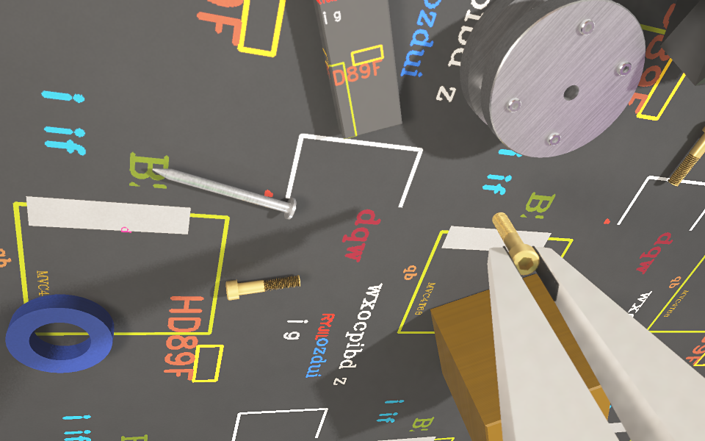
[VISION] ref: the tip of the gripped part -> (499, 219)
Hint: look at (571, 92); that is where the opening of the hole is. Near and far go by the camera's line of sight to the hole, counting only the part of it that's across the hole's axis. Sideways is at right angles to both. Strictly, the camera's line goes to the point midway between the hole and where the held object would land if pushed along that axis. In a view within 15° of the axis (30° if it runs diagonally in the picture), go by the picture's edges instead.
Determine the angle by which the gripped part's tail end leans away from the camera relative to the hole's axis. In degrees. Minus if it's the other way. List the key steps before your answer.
Tip at (499, 219)
20 mm back along its center line: (516, 247)
If it were straight, that would be at (529, 259)
The difference has a component of 14.5 px nearer to the camera
At about 2.28 px/mm, that's 14.5 / 2.28 = 6.4 mm
Its tail end leans asin(6.4 / 20) = 19° that way, so its tip points further from the camera
Answer: -19
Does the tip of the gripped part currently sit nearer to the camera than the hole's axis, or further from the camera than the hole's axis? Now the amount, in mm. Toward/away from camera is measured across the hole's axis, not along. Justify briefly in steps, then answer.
Tip at (499, 219), hole at (571, 92)
Gap along the axis ≈ 17.1 mm
Pushed straight in, it lands at (478, 189)
Its miss has a component of 9.4 px further from the camera
Scale that way ≈ 2.24 px/mm
Offset = 9.4 / 2.24 = 4.2 mm
Answer: Further, 4.2 mm
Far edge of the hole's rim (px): (575, 97)
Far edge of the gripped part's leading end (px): (504, 223)
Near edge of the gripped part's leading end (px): (494, 214)
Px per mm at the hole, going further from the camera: 2.4
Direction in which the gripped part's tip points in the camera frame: [0.00, -0.42, 0.91]
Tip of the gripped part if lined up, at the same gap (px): (602, 117)
